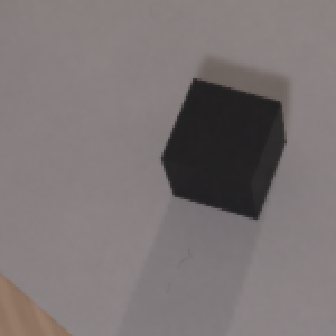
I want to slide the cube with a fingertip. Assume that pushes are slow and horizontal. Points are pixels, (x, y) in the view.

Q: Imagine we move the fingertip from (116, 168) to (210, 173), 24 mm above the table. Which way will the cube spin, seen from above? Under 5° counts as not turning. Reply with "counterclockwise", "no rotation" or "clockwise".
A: counterclockwise

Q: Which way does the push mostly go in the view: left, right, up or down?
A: right
